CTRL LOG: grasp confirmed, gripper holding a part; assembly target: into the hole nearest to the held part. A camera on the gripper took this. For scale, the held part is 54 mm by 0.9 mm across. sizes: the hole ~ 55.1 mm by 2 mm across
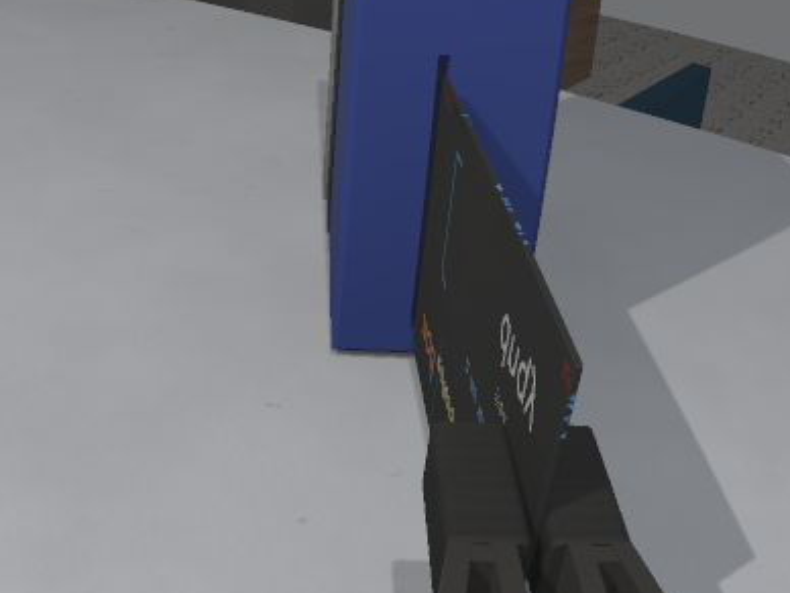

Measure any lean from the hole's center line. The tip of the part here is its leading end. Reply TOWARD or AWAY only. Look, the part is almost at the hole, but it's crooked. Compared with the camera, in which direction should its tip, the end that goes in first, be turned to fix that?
AWAY
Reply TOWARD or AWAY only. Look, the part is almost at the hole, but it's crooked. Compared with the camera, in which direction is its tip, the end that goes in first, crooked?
TOWARD
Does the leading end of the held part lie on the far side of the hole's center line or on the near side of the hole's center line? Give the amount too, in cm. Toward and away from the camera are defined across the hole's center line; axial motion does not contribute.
0.24 cm to the far side
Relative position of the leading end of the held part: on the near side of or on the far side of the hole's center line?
far side
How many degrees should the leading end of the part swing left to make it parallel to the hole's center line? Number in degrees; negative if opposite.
-1
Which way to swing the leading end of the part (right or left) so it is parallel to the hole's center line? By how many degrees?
1 degree right
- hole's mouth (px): [429, 200]
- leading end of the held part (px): [429, 218]
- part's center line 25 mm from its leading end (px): [450, 287]
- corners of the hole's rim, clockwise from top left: [438, 56], [449, 57], [419, 329], [409, 328]
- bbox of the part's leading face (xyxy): [412, 84, 447, 336]
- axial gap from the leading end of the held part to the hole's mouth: 0.22 cm
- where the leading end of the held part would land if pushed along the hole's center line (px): [428, 213]
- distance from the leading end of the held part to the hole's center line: 0.25 cm
